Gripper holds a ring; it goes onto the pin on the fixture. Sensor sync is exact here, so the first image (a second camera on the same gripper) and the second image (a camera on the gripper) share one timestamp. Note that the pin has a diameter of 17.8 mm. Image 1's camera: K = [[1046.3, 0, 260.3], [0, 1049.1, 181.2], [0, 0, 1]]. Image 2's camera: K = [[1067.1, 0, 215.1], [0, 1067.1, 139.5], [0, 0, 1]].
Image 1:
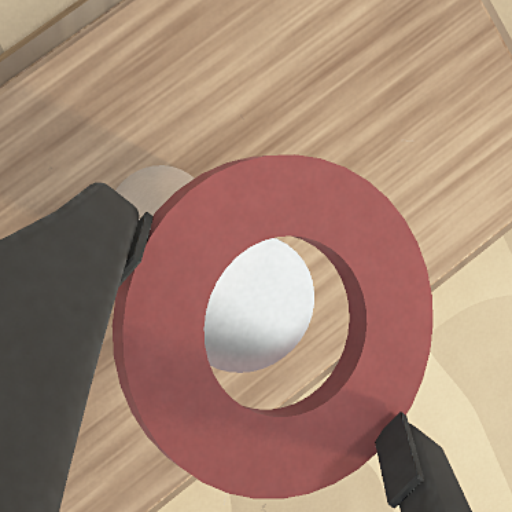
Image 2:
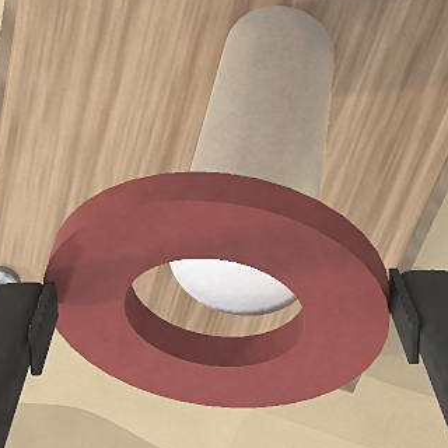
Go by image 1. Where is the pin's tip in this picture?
(247,304)
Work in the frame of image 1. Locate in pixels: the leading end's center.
(272,321)
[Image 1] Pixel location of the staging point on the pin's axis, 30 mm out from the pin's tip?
(336,393)
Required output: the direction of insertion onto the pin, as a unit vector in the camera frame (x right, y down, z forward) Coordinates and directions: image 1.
[-0.30, -0.18, 0.94]
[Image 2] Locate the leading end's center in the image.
(218,285)
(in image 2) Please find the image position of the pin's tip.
(240,261)
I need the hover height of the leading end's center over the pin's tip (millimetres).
4 mm
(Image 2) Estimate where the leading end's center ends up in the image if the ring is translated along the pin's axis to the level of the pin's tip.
(222,262)
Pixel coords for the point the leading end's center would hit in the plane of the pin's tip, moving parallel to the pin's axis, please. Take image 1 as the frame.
(262,311)
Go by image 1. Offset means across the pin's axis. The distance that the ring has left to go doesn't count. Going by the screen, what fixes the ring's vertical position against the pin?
Bring it higher
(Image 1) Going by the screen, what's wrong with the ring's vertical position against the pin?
It's low
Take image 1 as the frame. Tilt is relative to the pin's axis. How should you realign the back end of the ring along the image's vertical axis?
Tilt it down
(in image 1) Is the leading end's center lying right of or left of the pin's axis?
right
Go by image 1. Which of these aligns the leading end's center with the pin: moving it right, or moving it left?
left
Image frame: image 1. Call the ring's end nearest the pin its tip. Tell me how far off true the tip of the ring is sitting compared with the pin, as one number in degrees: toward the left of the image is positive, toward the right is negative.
7°
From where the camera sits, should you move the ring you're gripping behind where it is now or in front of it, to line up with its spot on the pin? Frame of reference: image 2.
In front
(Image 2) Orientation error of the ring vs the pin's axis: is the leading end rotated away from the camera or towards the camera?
towards
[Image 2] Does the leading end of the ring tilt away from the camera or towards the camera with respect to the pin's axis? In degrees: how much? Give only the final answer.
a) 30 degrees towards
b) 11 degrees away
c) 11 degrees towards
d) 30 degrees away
c
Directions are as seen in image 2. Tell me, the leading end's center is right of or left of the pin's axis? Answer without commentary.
left
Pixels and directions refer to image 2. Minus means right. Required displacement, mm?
-2 mm
